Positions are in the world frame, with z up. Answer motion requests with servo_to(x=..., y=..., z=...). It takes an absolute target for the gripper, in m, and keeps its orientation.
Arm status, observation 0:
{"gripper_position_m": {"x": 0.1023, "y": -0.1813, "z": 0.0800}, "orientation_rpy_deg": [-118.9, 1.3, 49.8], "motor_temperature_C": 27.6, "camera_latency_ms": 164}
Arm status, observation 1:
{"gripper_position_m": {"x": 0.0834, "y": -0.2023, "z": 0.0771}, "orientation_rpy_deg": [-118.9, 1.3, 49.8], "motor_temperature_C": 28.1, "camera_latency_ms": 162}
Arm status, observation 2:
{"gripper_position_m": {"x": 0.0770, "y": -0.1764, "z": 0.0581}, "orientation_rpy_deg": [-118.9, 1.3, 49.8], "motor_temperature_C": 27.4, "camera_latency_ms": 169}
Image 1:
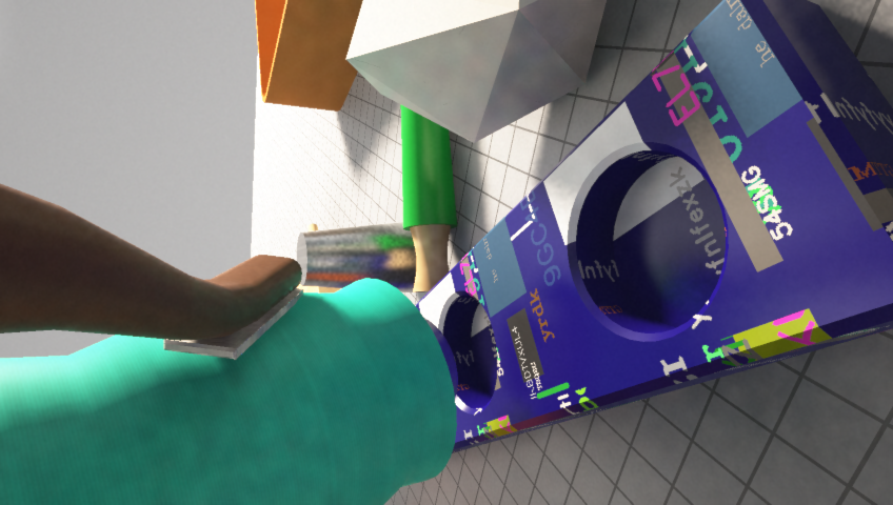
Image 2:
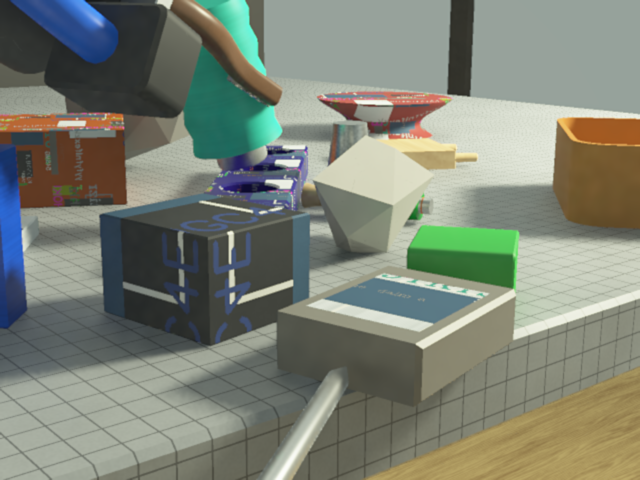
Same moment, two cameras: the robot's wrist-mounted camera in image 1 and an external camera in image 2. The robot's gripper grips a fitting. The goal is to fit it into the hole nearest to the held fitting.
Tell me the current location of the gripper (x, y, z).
{"x": 0.0770, "y": -0.1764, "z": 0.0581}
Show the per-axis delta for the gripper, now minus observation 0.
{"x": -0.0253, "y": 0.0049, "z": -0.0219}
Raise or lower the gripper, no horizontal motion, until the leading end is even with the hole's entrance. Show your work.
Now at {"x": 0.0770, "y": -0.1764, "z": 0.0581}
Move by {"x": 0.0000, "y": 0.0000, "z": -0.0121}
x: 0.0770 + 0.0000 = 0.0770
y: -0.1764 + 0.0000 = -0.1764
z: 0.0581 - 0.0121 = 0.0460
Answer: servo_to(x=0.0770, y=-0.1764, z=0.0460)
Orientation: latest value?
[-118.9, 1.3, 49.8]
